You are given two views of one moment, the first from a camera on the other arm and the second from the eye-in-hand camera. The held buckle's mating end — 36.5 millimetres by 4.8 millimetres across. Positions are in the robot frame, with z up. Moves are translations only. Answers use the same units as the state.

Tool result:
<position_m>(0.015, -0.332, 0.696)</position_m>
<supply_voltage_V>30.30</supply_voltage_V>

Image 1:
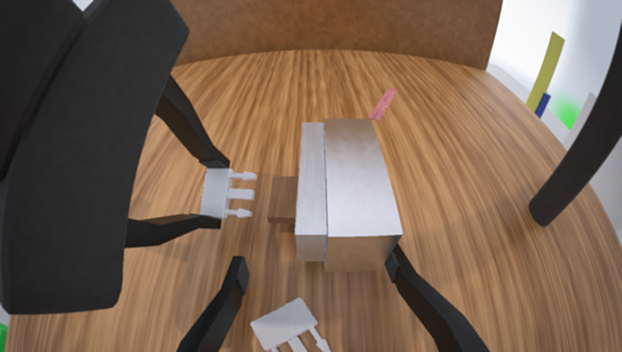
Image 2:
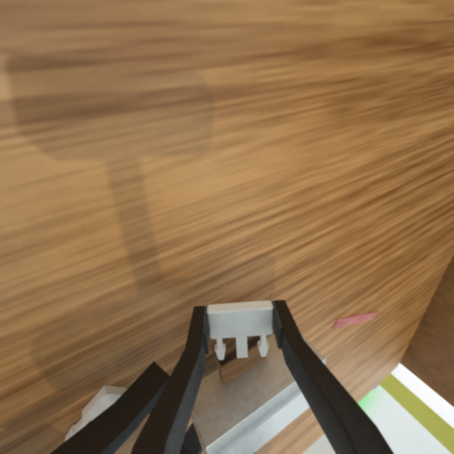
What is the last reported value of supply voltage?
30.30 V

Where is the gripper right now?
(0.015, -0.332, 0.696)
